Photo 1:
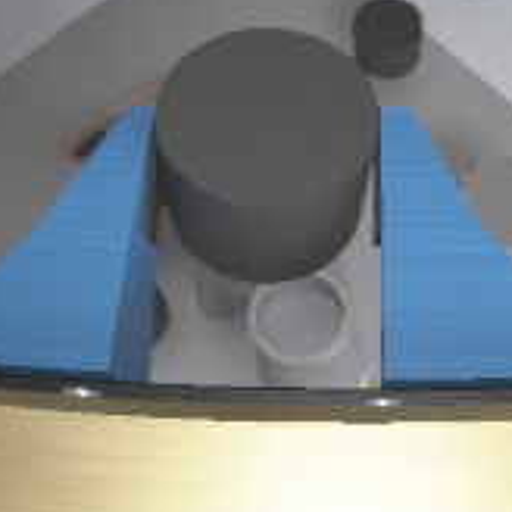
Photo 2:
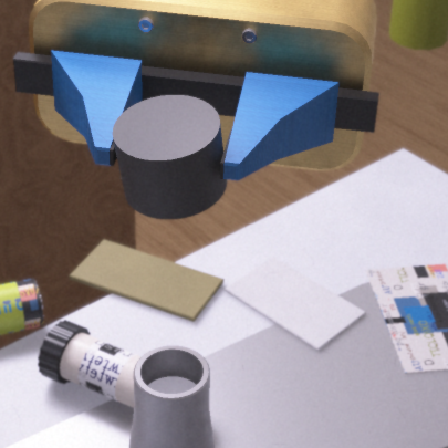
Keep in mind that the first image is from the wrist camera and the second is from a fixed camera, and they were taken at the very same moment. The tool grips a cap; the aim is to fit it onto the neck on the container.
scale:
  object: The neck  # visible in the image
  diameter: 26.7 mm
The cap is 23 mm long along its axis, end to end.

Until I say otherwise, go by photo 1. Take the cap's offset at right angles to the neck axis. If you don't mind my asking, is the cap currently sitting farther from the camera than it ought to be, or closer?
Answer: closer
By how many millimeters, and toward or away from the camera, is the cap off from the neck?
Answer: 4 mm toward the camera.
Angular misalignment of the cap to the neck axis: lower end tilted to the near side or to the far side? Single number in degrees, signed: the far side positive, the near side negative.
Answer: -5
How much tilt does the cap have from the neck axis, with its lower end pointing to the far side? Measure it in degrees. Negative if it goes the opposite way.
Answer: -5
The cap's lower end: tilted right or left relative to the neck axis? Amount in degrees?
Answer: 8° left
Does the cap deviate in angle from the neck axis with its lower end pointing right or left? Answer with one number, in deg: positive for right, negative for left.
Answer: -8
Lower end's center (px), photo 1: (265, 196)
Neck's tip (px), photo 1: (300, 314)
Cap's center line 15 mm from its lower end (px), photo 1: (266, 143)
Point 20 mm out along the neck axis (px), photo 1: (293, 286)
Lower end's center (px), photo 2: (175, 185)
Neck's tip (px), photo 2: (172, 371)
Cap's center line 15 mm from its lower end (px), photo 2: (169, 147)
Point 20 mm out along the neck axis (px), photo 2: (172, 328)
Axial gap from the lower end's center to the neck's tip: 76 mm
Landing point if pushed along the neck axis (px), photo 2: (175, 362)
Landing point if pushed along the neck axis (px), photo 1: (298, 331)
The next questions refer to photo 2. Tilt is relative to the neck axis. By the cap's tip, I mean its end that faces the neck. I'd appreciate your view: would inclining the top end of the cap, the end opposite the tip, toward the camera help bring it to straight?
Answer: No
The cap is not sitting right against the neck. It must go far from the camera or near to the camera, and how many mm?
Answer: Near to the camera, by 4 mm.
